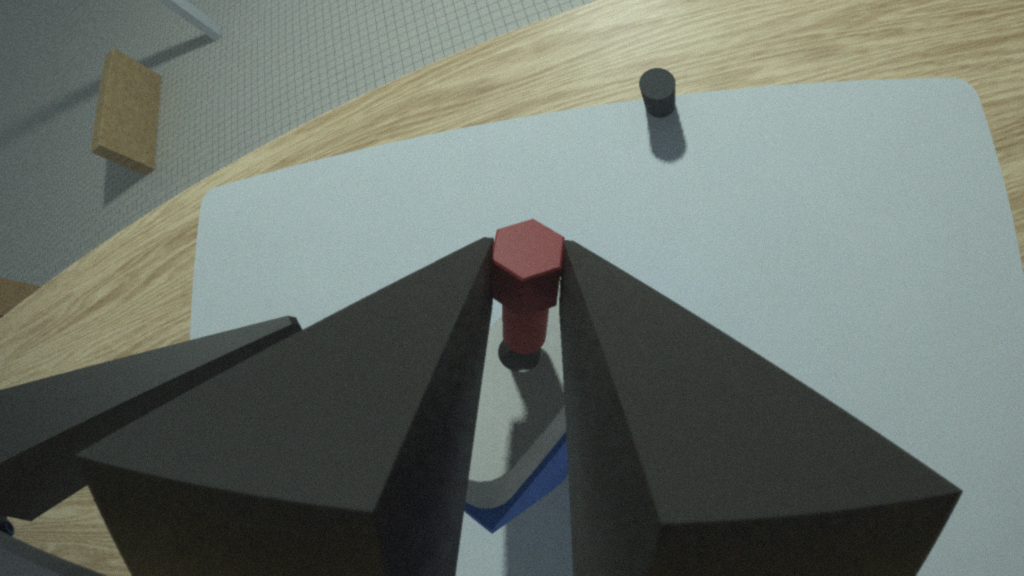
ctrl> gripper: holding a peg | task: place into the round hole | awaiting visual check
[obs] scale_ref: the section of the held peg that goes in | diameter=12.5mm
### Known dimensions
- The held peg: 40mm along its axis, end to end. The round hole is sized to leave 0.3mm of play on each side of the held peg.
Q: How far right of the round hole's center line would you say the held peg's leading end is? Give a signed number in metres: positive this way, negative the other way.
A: +0.001
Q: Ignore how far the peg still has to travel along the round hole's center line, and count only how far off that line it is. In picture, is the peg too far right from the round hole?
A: Yes
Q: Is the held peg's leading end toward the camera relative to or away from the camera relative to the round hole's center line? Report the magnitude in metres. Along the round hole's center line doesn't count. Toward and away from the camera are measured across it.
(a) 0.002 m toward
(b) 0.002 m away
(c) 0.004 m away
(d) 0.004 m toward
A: b
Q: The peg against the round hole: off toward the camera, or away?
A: away
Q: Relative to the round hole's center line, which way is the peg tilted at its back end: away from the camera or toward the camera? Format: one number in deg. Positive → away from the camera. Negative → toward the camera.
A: +1
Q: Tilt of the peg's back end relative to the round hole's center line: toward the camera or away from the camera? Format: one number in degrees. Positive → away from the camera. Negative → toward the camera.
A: +1
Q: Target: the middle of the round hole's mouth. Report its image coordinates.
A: (520, 352)
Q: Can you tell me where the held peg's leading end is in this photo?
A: (524, 334)
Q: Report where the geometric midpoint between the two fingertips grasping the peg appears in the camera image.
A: (527, 272)
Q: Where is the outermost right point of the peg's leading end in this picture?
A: (546, 335)
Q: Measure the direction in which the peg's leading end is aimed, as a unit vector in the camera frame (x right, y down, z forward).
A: [0.00, 0.56, 0.83]
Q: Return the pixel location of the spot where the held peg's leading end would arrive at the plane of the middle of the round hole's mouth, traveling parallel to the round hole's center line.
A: (523, 347)
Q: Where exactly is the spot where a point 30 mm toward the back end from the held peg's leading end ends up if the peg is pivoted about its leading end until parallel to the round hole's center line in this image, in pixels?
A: (527, 274)
